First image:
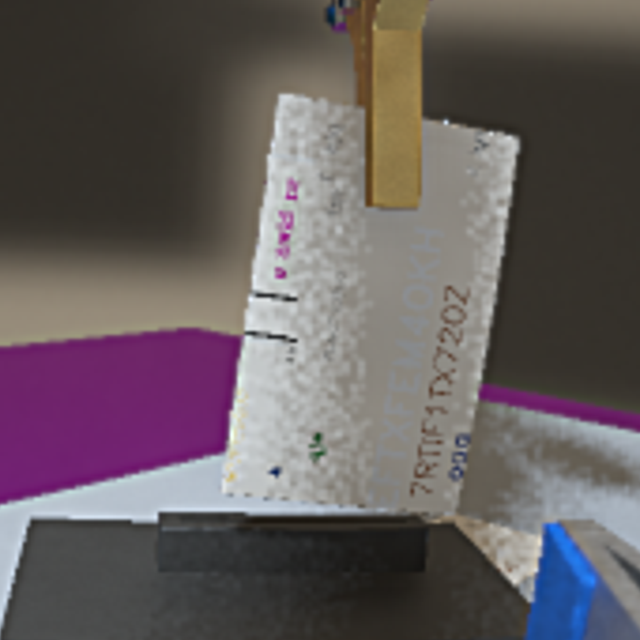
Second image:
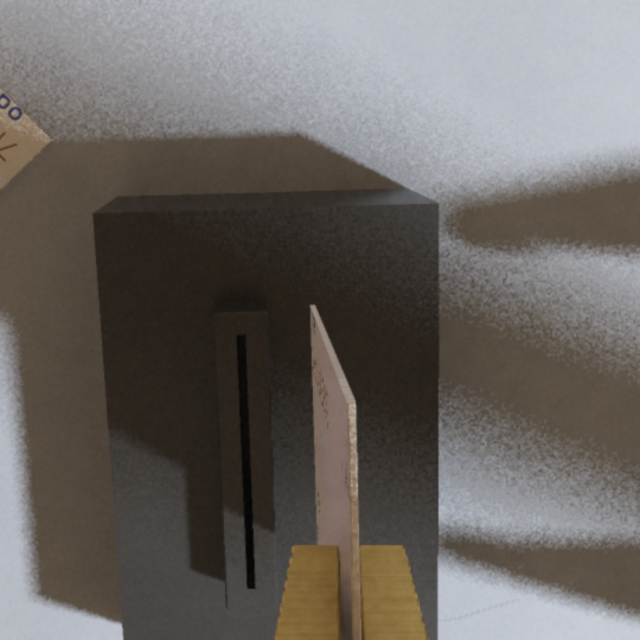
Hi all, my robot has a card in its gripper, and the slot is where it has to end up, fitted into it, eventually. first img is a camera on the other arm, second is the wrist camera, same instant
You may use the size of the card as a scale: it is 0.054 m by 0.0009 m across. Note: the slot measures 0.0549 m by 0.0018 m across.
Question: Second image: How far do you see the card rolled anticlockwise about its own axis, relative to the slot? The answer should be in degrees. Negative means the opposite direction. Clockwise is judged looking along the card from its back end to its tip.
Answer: 0.0
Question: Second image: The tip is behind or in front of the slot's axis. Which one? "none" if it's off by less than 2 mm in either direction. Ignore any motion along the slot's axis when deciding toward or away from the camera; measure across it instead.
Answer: in front
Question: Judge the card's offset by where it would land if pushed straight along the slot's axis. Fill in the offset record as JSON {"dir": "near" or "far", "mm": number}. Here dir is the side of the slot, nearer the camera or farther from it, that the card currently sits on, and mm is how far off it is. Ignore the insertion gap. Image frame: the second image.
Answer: {"dir": "near", "mm": 6.4}
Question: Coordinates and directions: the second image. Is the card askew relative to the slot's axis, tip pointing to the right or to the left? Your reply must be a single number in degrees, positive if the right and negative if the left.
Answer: 1.0
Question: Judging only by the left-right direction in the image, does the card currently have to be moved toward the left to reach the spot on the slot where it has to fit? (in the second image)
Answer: Yes
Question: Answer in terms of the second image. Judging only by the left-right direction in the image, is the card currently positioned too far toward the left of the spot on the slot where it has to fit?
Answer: No
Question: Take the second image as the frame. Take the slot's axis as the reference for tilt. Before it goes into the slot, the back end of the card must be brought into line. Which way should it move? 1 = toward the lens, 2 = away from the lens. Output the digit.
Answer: 2
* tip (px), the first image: (340, 505)
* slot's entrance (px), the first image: (294, 520)
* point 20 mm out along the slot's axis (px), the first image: (301, 439)
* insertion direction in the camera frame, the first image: [-0.05, 0.99, 0.16]
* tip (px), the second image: (316, 442)
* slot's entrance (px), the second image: (246, 465)
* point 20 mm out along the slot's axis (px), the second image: (246, 506)
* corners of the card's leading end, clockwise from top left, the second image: (310, 312), (315, 312), (322, 569), (318, 569)
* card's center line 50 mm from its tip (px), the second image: (334, 534)
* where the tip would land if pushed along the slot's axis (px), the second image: (313, 427)
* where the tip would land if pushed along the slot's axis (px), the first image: (337, 541)
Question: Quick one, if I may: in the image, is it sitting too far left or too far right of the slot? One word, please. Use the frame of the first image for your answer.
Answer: right
